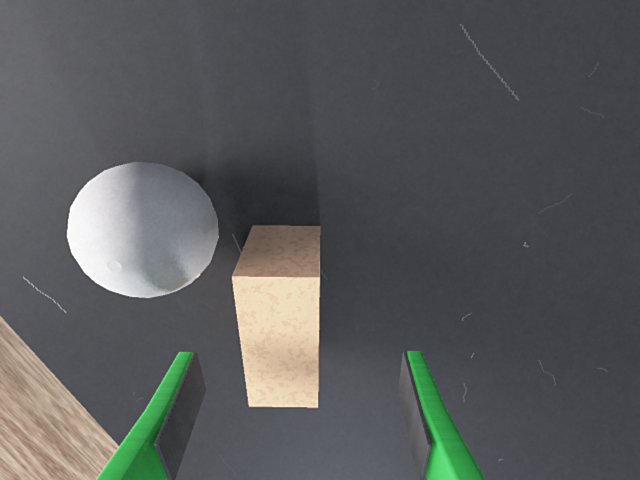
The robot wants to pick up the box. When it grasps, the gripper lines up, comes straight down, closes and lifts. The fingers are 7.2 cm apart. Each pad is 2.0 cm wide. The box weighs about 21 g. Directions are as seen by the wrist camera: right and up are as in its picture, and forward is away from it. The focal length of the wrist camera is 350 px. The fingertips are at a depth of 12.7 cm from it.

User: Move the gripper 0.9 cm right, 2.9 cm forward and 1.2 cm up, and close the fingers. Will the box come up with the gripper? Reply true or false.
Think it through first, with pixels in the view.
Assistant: Open fingertips: (244, 319) and (405, 318)
Their height above the table: 2.0 cm
Way in: clear.
The fingers overlap it by 2.1 cm from their tips.
Width at the pads: 2.9 cm
Once gripped, the pads press on it head-on.
Weight: about 21 g
Center of mass: (285, 315), 0.3 cm horizontally from the middle of where it's gripped
The pads can hold that.
Answer: true
